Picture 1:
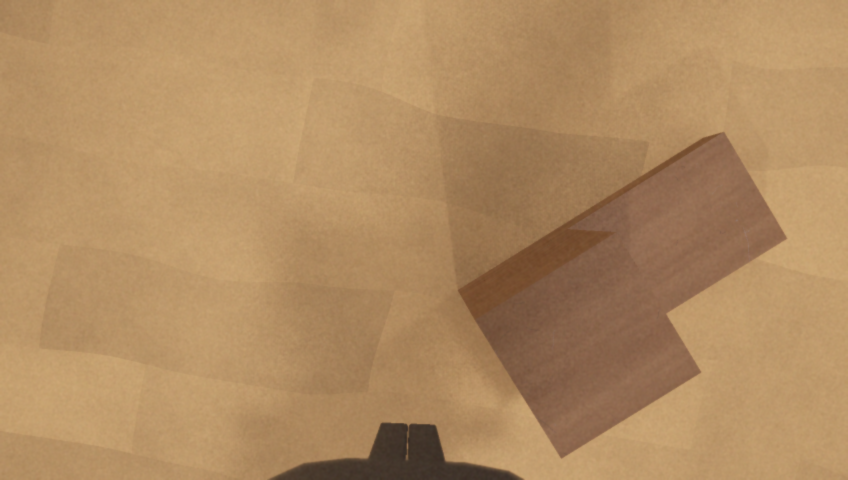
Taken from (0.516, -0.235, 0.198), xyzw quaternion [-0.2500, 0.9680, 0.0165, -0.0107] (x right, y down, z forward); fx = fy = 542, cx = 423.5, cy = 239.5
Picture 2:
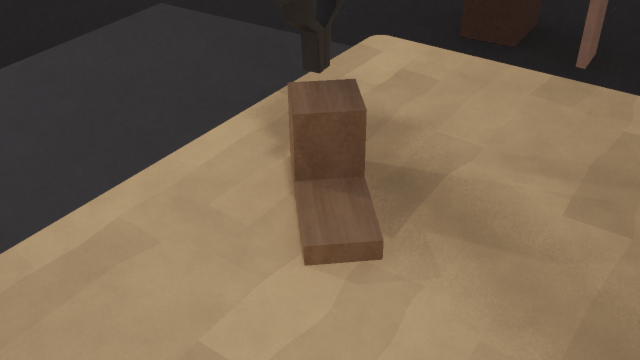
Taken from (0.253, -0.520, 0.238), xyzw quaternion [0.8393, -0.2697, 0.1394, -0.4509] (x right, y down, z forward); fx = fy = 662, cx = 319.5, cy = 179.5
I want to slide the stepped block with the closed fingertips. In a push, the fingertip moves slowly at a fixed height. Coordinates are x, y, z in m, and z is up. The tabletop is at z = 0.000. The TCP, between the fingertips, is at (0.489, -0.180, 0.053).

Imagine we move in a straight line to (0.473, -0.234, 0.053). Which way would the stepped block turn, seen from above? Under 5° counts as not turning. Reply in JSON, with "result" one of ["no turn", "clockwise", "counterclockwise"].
{"result": "clockwise"}

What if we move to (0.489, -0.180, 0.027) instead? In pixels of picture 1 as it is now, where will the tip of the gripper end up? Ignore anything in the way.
(408, 412)

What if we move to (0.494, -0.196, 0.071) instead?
(417, 410)

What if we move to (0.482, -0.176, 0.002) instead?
(420, 405)

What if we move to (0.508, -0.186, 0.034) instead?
(361, 373)
